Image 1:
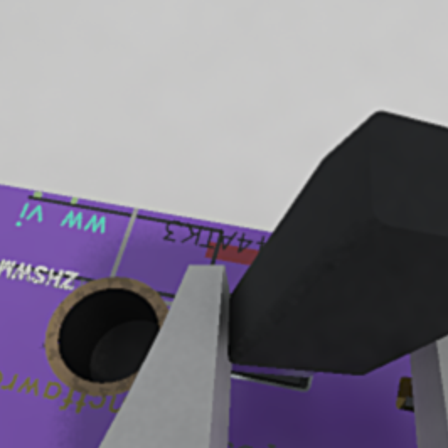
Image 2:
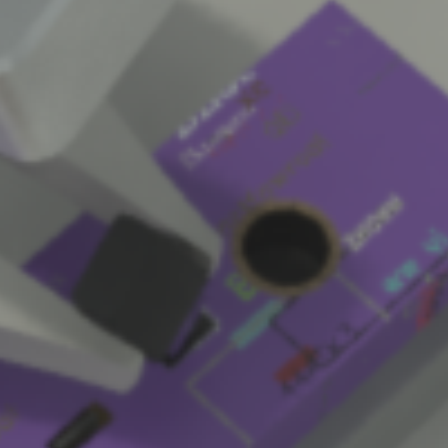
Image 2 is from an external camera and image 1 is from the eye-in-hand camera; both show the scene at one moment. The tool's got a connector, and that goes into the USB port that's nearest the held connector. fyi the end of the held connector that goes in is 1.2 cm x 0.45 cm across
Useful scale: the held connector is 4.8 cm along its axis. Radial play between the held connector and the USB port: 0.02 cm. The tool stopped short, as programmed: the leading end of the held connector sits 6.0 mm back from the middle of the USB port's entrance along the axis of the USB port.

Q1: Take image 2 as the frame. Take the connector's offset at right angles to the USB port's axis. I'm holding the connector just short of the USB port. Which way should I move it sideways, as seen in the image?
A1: Right.

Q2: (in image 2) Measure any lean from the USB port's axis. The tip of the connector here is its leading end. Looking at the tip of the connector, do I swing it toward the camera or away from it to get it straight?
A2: Toward

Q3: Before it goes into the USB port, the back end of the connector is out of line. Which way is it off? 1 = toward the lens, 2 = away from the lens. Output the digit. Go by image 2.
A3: 1

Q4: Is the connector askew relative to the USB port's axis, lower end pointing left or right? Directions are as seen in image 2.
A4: Right

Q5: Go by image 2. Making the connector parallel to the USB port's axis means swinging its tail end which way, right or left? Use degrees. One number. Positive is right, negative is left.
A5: 13

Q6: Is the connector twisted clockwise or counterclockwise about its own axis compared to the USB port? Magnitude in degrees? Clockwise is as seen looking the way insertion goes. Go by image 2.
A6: 12° counterclockwise

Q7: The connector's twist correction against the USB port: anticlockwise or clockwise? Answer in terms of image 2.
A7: The twist correction is clockwise.
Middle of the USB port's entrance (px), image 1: [270, 366]
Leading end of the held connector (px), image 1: [270, 358]
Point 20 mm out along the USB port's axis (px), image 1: [259, 315]
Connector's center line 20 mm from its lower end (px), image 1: [323, 315]
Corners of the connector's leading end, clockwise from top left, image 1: [229, 339], [310, 347], [310, 377], [227, 370]
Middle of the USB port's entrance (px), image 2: [184, 338]
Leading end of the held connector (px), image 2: [180, 322]
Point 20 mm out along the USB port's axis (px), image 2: [187, 285]
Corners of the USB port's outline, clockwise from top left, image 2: [149, 351], [199, 307], [219, 324], [169, 369]
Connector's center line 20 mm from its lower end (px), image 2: [153, 299]
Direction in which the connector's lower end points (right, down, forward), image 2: [0.22, 0.17, 0.96]
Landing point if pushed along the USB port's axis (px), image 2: [179, 337]
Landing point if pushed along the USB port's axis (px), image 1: [272, 371]
